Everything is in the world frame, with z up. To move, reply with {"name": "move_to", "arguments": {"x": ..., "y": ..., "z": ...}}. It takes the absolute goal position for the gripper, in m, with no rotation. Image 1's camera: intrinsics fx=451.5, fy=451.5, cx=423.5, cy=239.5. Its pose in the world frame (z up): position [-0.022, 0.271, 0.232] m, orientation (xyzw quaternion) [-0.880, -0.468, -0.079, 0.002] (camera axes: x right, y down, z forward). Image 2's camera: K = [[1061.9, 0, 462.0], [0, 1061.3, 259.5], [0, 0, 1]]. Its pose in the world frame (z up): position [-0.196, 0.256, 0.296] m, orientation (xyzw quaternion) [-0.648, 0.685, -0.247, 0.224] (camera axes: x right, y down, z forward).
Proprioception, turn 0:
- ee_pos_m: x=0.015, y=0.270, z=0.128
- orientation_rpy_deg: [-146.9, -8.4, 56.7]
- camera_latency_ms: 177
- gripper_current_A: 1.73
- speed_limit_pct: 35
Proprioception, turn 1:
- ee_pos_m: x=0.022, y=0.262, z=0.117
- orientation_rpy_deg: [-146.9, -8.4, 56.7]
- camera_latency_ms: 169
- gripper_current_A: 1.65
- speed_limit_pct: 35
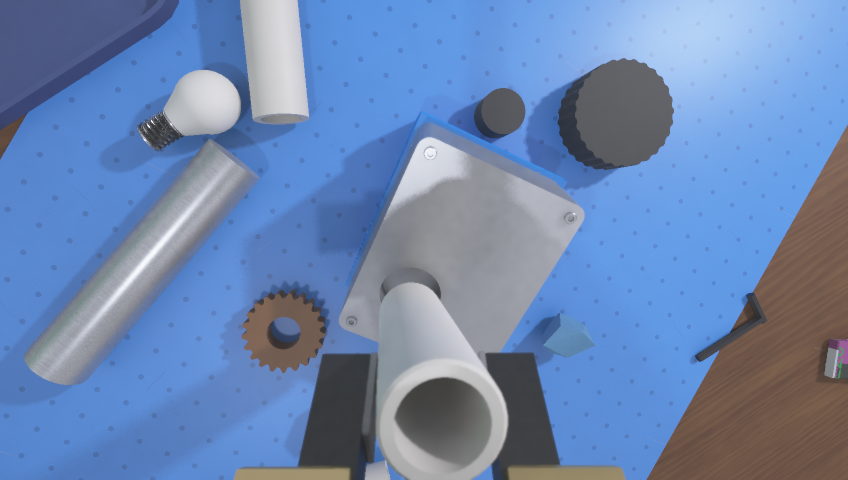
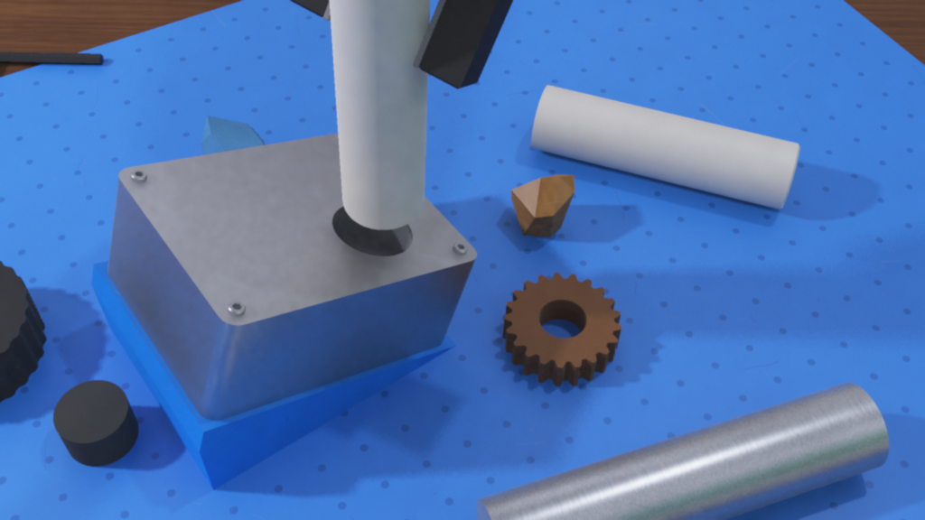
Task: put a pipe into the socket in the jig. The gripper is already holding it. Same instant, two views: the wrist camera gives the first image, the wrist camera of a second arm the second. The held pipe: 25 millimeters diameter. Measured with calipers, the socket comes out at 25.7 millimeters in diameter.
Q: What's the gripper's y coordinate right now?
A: 0.262
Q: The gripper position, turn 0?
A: x=0.015, y=0.270, z=0.128
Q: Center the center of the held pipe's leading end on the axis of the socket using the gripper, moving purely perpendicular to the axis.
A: {"name": "move_to", "arguments": {"x": 0.020, "y": 0.263, "z": 0.118}}
